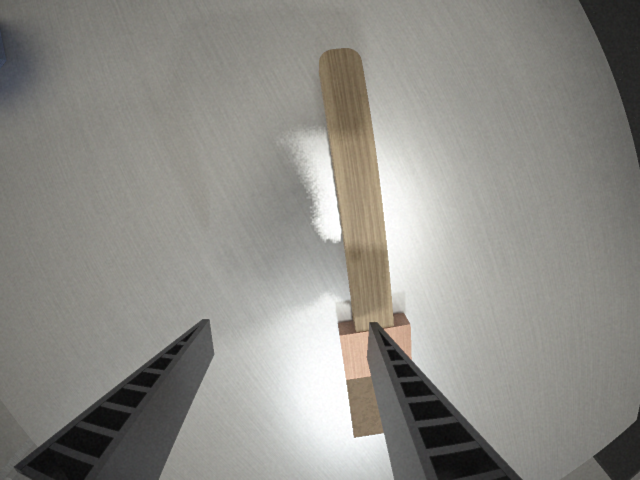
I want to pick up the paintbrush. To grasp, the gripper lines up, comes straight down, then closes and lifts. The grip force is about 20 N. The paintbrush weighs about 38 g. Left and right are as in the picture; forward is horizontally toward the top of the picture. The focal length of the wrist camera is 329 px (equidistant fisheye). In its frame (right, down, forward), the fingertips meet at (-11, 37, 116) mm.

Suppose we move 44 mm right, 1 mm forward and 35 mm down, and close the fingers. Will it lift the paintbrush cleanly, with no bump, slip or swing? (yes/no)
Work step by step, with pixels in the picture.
Open fingertips: (327, 301) and (446, 298)
Their height above the table: 7 mm
Way in: clear.
The fingers overlap it by 5 mm from their tips.
Width at the pads: 19 mm
Once gripped, the pads press on it head-on.
Weight: about 38 g
Center of mass: (370, 300), 1 mm horizontally from the middle of where it's gripped
The pads can hold that.
Answer: yes
